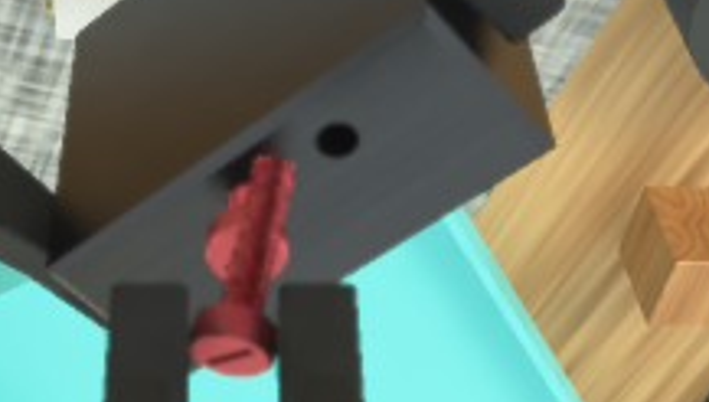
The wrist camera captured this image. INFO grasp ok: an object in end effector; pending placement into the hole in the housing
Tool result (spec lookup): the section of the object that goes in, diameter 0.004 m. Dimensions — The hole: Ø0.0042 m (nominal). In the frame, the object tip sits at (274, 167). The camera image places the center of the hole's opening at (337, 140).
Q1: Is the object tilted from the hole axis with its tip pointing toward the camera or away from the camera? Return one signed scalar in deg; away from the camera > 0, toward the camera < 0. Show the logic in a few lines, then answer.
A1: Tip at (274, 167)
20 mm back along its center line: (231, 352)
If it were straight, that would be at (279, 313)
The difference has a component of 45.3 px away from the camera
At about 8.73 px/mm, that's 45.3 / 8.73 = 5.2 mm
Its tail end leans asin(5.2 / 20) = 15° that way, so its tip points toward the camera
Final answer: -15
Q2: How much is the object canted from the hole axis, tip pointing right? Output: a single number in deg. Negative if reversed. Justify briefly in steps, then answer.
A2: Tip at (274, 167)
20 mm back along its center line: (231, 352)
If it were straight, that would be at (279, 313)
The difference has a component of 52.9 px left
At about 11.9 px/mm, that's 52.9 / 11.9 = 4.4 mm
Its tail end leans asin(4.4 / 20) = 13° that way, so its tip points right
Final answer: 13
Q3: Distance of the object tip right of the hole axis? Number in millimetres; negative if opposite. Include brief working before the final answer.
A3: Tip at (274, 167), hole at (337, 140)
Gap along the axis ≈ 4.1 mm
Pushed straight in, it lands at (273, 140)
Its miss has a component of 63.6 px left
Scale that way ≈ 10.69 px/mm
Offset = 63.6 / 10.69 = 5.9 mm
Final answer: -5.9
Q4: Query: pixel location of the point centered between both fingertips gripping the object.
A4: (233, 313)
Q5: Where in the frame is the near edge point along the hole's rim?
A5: (336, 122)
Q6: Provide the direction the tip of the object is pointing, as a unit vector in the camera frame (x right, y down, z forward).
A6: [0.21, -0.83, 0.52]
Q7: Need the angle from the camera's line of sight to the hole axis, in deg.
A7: 36
